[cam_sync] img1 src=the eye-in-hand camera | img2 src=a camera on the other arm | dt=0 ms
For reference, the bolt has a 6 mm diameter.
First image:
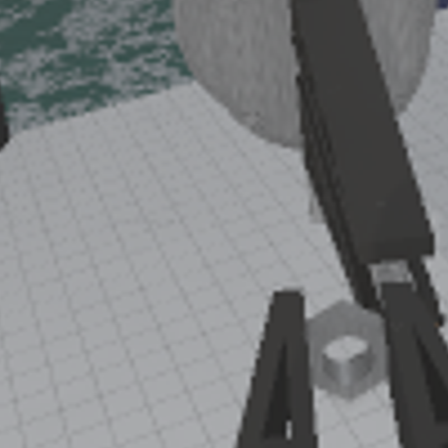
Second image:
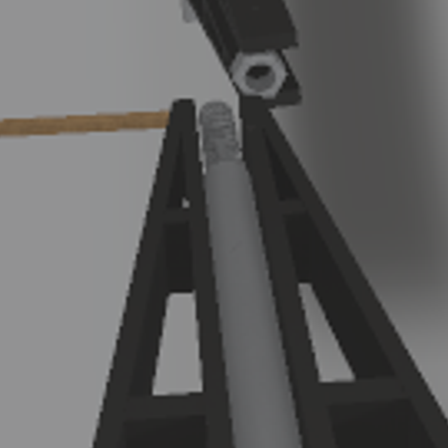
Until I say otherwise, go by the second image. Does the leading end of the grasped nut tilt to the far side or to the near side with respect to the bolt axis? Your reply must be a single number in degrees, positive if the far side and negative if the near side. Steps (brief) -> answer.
Leading end at (260, 77)
10 mm back along its center line: (254, 53)
If it were straight, that would be at (253, 51)
The difference has a component of 1.6 px to the far side
At about 4.06 px/mm, that's 1.6 / 4.06 = 0.4 mm
Its rear end leans asin(0.4 / 10) = 2° that way, so its leading end points to the near side
=> -2

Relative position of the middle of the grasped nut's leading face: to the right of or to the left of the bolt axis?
right

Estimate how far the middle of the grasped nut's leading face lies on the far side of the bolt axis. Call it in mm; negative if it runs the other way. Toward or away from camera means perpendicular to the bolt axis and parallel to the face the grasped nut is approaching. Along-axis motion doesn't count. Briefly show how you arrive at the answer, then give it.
The second image: leading end at (260, 77), bolt at (215, 114)
The first image: leading end at (344, 337), bolt at (399, 299)
Let g be the gap along the axis, d the offset away from the second image's camera, and s the offset to the right in the second image
s ≈ 9.4 mm
In the second image it looks 5.7 mm out along the axis: 0.58 g - 0.81 d + 0.04 s = 5.7
In the first image it looks -8.1 mm across the axis (right is positive): -0.94 d + 0.35 s = -8.1
Solving: g = 26.1 mm, d = 12.1 mm
=> 12.1
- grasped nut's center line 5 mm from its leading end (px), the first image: (347, 360)
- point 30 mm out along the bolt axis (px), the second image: (202, 25)
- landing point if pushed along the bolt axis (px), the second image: (281, 162)
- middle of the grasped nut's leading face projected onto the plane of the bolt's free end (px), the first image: (321, 240)
